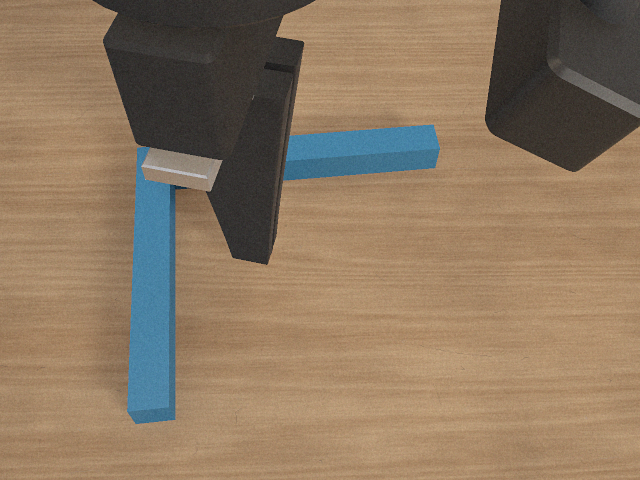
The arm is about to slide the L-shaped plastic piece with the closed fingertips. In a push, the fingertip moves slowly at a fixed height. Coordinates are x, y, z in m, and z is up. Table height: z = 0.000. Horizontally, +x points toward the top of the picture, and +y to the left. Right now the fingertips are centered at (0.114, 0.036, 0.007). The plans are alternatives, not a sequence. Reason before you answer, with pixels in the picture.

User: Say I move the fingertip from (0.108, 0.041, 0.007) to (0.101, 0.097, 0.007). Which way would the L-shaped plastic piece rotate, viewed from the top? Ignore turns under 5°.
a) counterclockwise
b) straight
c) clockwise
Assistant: Center of mass: (233, 210)
Path: (241, 262) to (94, 275)
Looking along the push, its line passes 0.026 m left of the center of mass.
Pushing on the left turns it clockwise.
Answer: c

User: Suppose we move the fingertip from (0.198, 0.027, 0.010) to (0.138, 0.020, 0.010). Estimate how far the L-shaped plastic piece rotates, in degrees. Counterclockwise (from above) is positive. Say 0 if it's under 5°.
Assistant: Center of mass: (233, 210)
Path: (282, 93) to (294, 197)
Looking along the push, its line passes 0.026 m left of the center of mass.
Pushing on the left turns it clockwise.
Answer: -21
